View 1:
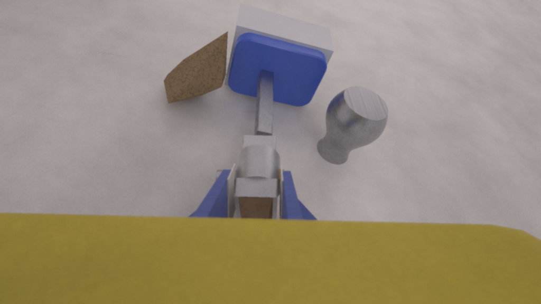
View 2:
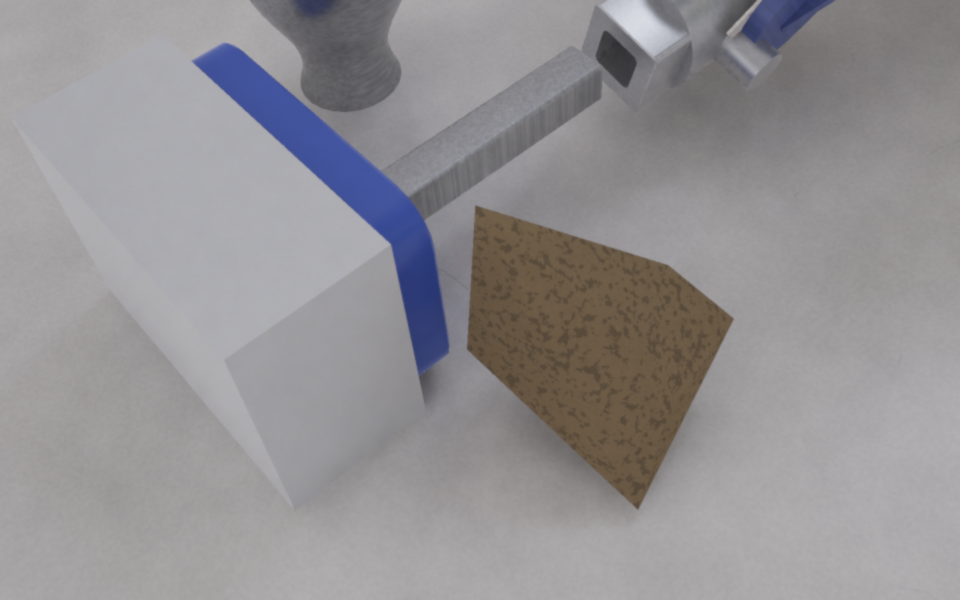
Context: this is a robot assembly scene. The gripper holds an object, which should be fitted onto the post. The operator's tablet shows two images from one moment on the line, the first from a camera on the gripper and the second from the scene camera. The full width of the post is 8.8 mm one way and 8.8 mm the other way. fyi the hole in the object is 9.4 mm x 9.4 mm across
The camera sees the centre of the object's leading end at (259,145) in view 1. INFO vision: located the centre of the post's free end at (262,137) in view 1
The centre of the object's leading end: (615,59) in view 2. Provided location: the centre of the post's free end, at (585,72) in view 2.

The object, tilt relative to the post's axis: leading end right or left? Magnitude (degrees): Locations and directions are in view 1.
0°
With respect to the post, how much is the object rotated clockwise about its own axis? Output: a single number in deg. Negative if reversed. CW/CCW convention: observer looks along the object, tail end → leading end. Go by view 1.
-15
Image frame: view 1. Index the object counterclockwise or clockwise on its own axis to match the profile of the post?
Clockwise
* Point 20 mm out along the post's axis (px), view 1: (261,166)
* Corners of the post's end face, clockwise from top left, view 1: (257,130), (272,133), (268,143), (253,140)
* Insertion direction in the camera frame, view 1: [0.02, -0.77, 0.64]
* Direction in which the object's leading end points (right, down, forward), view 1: [0.02, -0.77, 0.64]
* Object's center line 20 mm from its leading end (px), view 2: (687,11)
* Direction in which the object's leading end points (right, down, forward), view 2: [-0.76, 0.56, -0.34]
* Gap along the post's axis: 6.5 mm
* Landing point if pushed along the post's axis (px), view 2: (591,76)
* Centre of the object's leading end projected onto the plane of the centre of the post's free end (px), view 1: (260,136)
